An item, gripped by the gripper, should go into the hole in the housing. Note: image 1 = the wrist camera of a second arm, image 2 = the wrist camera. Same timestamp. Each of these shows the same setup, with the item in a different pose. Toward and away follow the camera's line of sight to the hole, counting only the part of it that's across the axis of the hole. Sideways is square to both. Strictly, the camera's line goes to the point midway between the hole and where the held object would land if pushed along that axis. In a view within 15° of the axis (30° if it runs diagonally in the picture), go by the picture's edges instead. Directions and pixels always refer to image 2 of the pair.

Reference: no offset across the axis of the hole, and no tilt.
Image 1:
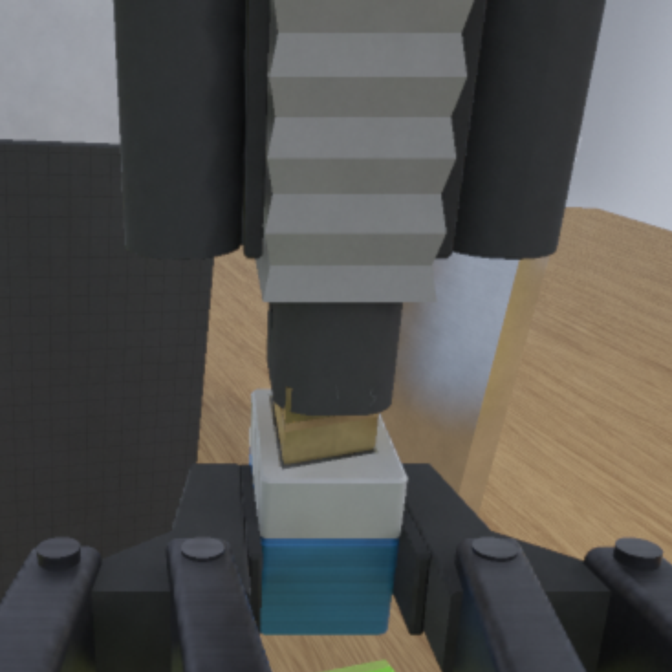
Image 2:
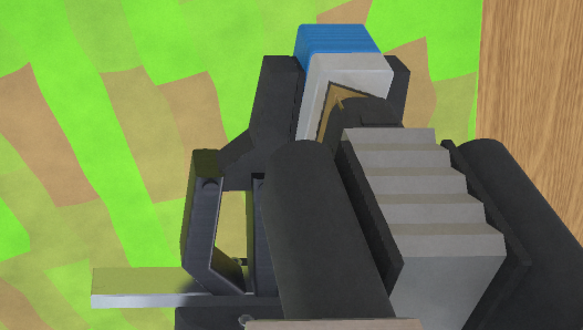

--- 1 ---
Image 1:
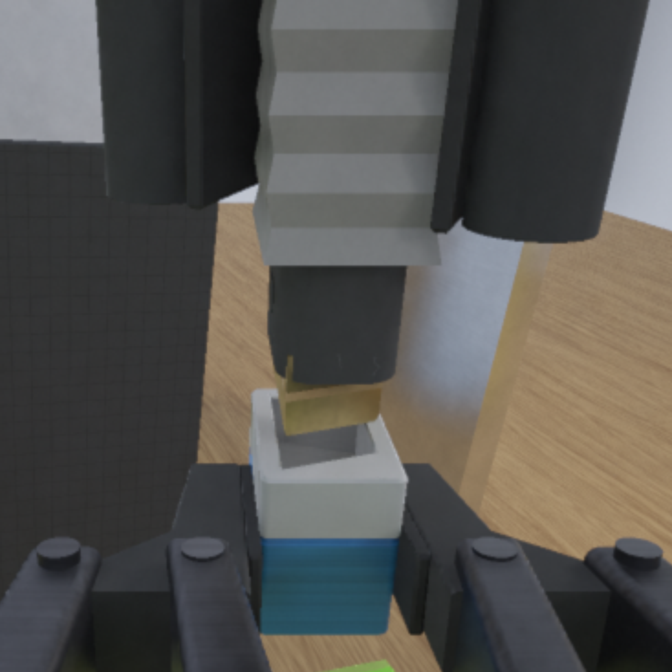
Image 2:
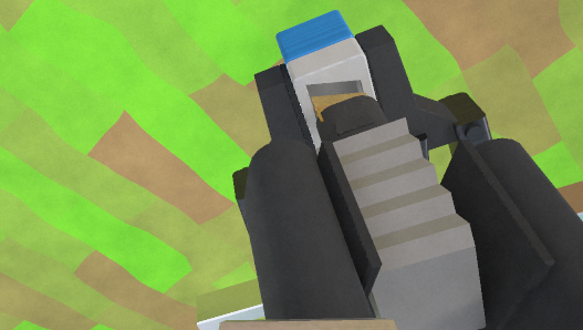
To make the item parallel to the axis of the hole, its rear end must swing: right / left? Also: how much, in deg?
0°
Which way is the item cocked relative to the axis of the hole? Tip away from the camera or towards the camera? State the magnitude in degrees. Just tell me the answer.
0°
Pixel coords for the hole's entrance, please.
(340, 109)

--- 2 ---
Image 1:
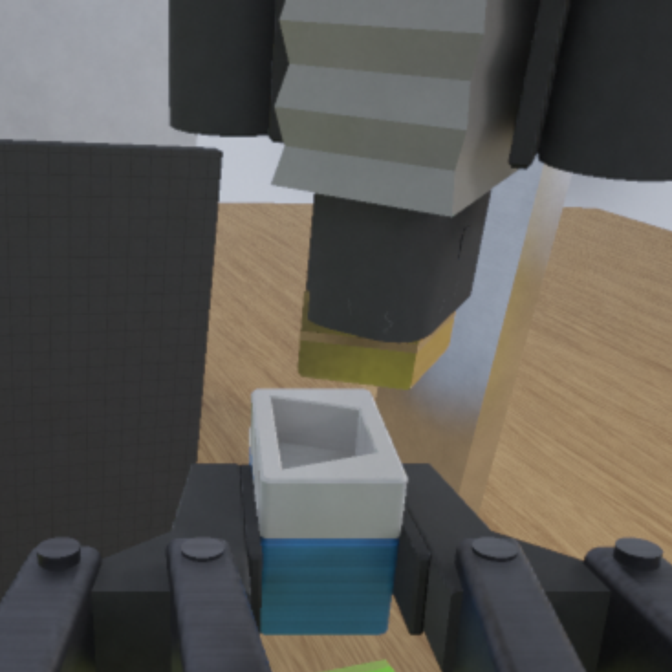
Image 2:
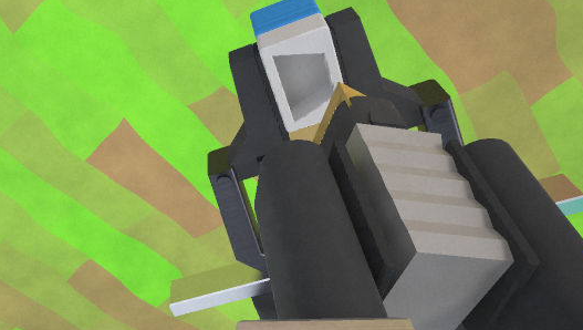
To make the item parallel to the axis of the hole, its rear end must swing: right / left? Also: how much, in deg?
1° left
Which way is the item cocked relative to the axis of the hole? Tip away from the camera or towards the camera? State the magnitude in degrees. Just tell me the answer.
4° towards
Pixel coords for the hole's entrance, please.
(306, 83)

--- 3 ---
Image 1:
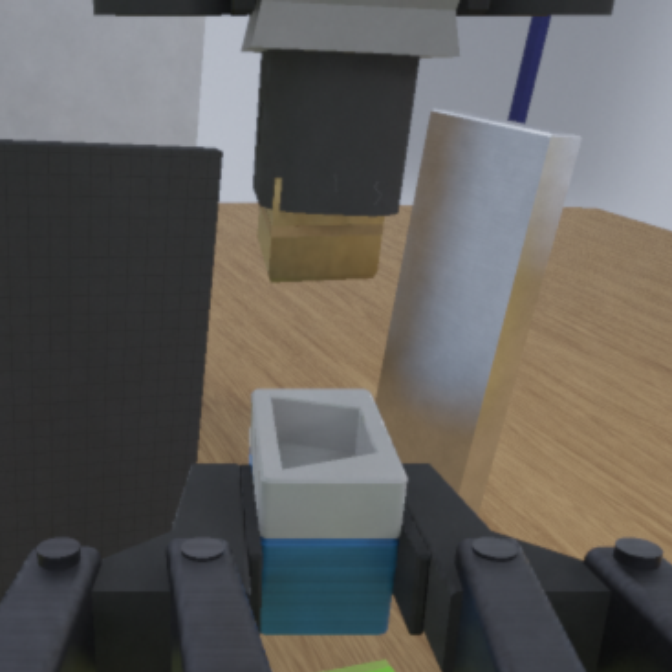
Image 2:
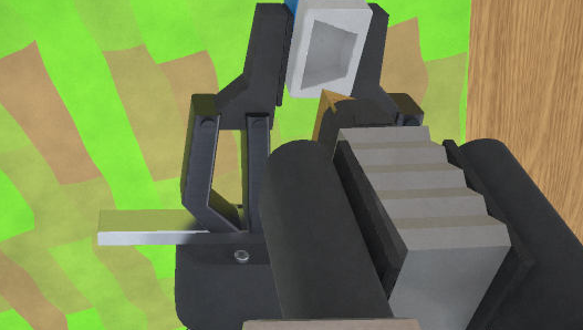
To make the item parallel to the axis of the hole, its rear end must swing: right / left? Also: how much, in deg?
4° left
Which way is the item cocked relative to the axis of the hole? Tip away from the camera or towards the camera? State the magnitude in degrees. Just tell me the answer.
1° away
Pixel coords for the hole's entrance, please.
(329, 56)

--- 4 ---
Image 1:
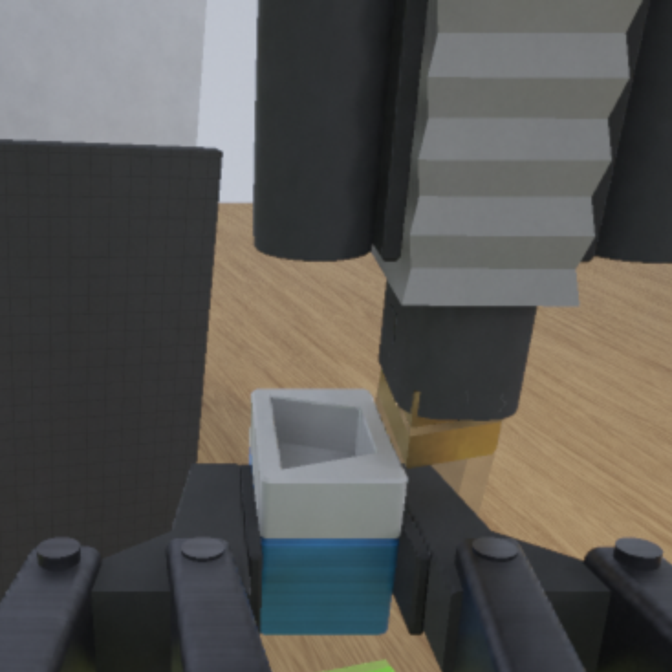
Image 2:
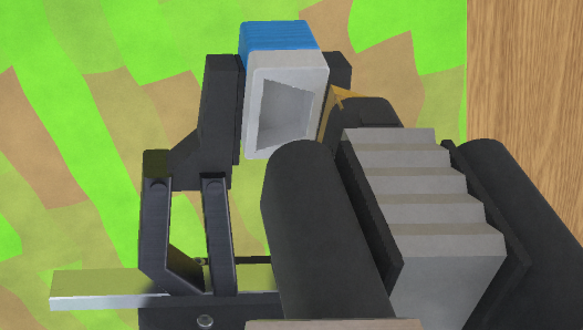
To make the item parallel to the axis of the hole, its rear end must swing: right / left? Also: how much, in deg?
0°
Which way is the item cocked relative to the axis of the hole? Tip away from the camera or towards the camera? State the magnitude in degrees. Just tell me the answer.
0°
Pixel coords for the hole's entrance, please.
(285, 116)

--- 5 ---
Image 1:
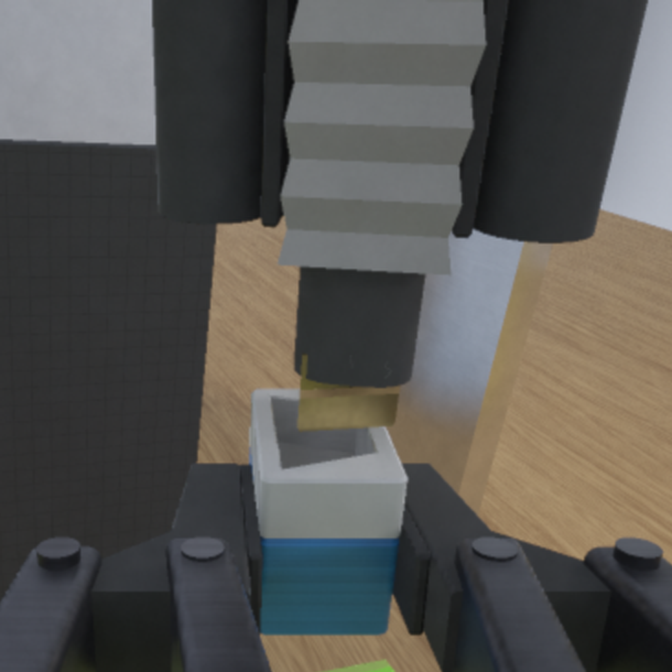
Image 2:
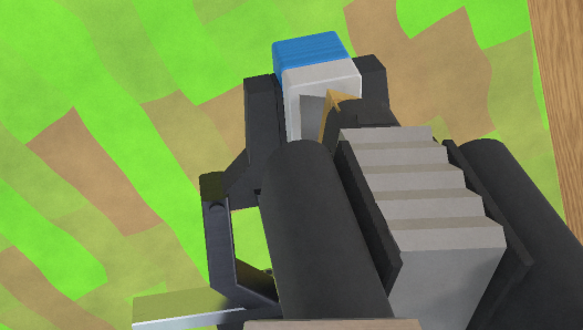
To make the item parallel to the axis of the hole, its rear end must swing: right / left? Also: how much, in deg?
1° left
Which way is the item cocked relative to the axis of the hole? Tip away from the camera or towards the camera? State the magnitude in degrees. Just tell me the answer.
0°
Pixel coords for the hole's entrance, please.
(325, 126)
